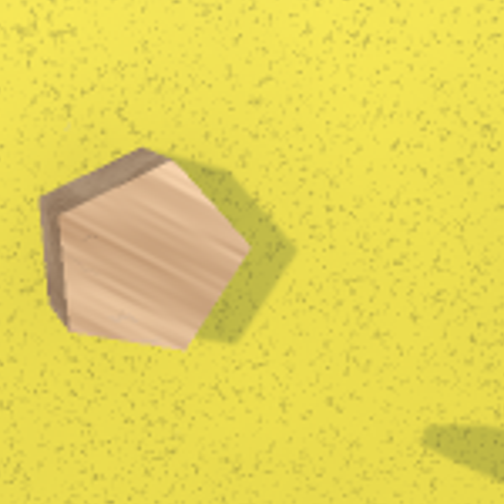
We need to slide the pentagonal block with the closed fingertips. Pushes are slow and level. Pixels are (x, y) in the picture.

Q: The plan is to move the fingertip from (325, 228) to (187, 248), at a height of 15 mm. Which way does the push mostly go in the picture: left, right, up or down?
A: left

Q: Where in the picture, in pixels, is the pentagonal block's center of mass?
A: (132, 250)

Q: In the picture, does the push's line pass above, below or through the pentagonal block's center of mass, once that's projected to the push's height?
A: Through it

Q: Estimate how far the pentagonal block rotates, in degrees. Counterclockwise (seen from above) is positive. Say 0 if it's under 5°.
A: 0
